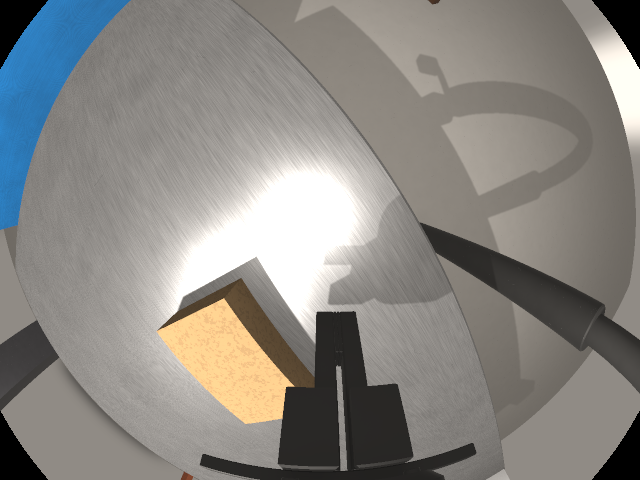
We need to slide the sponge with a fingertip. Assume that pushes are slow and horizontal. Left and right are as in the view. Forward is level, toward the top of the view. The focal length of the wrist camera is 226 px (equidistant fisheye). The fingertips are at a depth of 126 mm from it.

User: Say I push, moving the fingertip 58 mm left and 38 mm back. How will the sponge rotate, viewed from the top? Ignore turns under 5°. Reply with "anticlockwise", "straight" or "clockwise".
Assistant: straight

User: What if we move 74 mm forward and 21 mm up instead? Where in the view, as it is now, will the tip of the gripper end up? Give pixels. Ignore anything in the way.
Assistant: [342, 187]

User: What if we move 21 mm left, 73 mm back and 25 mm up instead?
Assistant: [302, 422]
